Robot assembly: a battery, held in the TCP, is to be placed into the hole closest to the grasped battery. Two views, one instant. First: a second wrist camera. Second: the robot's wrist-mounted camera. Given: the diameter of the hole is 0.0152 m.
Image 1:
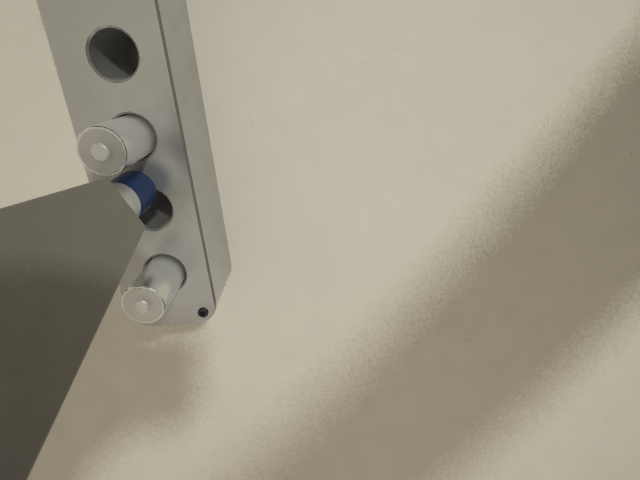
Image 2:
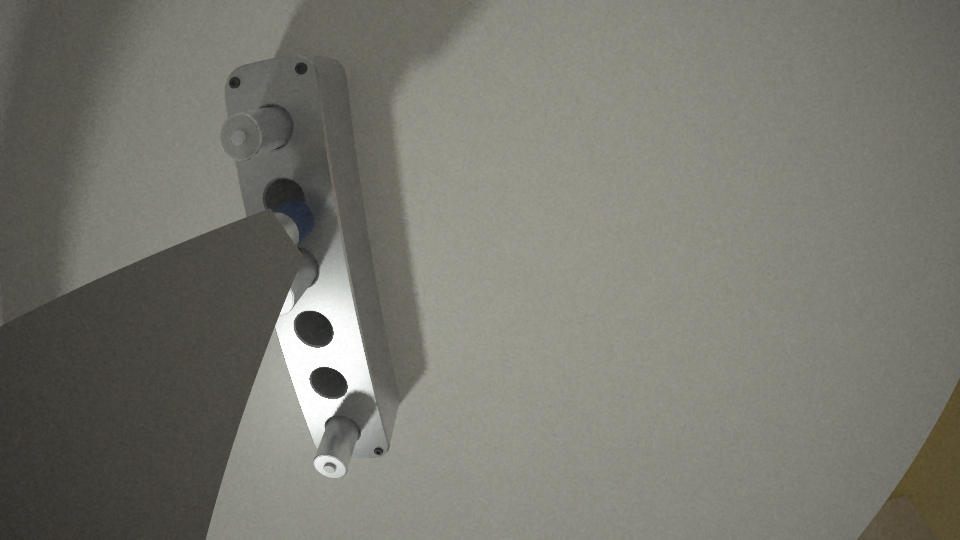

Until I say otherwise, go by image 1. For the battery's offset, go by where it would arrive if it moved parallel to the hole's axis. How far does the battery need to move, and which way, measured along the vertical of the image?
7.1 mm toward the bottom

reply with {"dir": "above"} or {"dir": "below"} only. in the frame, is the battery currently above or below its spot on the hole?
{"dir": "above"}

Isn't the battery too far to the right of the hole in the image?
No

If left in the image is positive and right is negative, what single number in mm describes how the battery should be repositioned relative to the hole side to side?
-3.6 mm

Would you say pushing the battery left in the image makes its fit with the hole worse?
Yes
